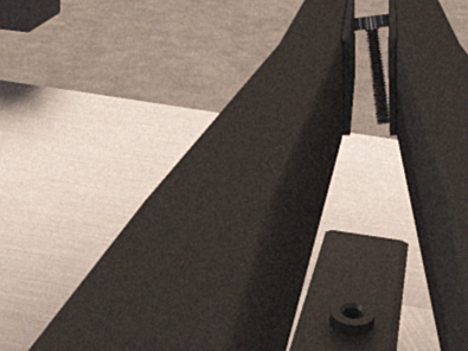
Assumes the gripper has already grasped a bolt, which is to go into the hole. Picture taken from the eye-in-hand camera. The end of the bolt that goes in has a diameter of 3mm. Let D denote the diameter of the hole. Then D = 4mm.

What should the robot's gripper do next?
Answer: Tilt the bolt's rear end 14 degrees to the right and 15 degrees toward the viewer, pivoting on its tip. Shift the bolt 1.8 mm to the left and 2.7 mm away from the viewer. Then push it straight in.
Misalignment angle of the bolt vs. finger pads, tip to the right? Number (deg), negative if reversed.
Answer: 7
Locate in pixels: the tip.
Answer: [383, 123]
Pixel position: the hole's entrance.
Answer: [352, 310]
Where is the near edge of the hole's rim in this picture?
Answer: [352, 316]
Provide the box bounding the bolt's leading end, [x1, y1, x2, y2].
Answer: [376, 122, 391, 124]
